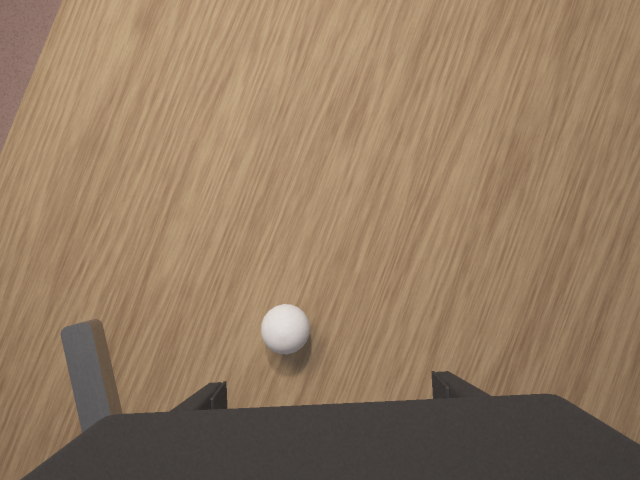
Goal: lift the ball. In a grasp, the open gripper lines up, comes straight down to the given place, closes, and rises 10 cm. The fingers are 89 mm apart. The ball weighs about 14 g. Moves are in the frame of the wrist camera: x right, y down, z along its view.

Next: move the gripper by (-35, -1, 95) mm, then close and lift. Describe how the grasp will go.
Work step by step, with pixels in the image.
Open fingertips: (211, 335) and (338, 329)
Their height above the table: 32 mm
Way in: clear.
The fingers overlap it by 4 mm from their tips.
They meet a corner or a slope.
That's too steep for friction to hold.
Answer: It slips out of the fingers as they lift.

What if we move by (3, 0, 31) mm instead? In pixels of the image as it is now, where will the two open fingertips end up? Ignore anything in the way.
(247, 368) and (418, 360)

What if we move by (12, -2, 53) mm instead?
(271, 352) and (424, 345)

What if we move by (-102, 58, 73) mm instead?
(96, 436) and (236, 429)

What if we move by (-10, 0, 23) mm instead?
(218, 375) and (397, 366)

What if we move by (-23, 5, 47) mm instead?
(208, 367) and (365, 359)

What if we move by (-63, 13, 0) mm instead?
(82, 423) and (286, 414)

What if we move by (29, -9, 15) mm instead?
(296, 361) and (483, 352)

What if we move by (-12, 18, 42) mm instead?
(224, 394) and (386, 386)
